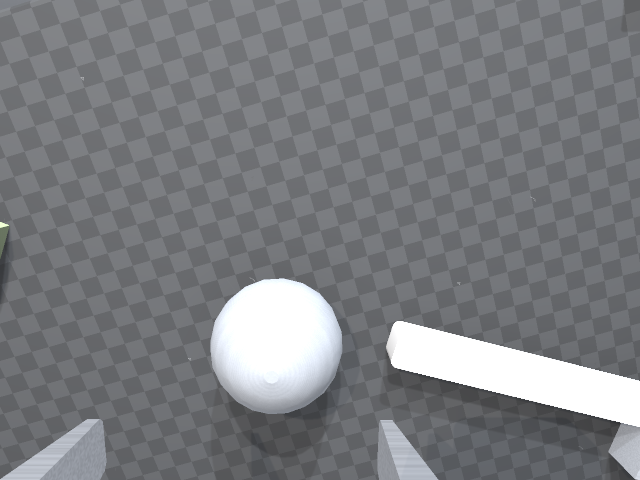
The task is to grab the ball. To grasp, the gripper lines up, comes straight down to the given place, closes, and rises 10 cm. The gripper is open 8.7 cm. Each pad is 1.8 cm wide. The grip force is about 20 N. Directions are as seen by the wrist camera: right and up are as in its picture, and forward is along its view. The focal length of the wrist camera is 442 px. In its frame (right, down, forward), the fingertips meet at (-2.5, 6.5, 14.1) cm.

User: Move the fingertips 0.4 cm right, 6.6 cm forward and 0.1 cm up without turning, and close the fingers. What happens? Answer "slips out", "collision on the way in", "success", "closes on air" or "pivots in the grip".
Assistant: slips out

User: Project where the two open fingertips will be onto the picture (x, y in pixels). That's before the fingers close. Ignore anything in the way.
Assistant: (182, 375) and (368, 376)

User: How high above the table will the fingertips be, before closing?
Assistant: 6.6 cm

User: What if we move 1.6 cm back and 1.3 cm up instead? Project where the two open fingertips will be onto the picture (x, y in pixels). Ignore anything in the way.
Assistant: (76, 423) and (385, 424)

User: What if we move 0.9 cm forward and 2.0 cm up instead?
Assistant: (117, 370) and (374, 372)
